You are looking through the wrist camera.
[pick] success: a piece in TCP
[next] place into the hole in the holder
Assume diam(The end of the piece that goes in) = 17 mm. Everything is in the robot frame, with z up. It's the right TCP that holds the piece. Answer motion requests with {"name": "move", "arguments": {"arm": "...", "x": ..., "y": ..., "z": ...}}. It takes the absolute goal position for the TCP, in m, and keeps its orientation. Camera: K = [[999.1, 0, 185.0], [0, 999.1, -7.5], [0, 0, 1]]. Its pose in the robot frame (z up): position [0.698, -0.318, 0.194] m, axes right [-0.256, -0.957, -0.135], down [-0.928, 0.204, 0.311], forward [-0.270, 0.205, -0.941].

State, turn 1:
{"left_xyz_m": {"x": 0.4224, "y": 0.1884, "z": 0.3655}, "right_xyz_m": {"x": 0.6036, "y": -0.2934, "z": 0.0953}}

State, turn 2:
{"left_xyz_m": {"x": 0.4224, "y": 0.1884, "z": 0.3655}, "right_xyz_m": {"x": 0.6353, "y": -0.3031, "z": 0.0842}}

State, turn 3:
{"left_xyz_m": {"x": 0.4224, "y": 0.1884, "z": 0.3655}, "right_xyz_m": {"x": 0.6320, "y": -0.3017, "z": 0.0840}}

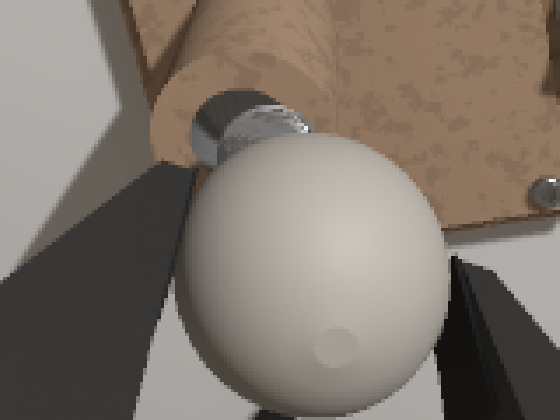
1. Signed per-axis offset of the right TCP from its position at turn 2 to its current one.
{"x": -0.0033, "y": 0.0014, "z": -0.0002}

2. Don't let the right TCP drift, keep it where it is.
{"name": "move", "arguments": {"arm": "right", "x": 0.6320, "y": -0.3017, "z": 0.0840}}
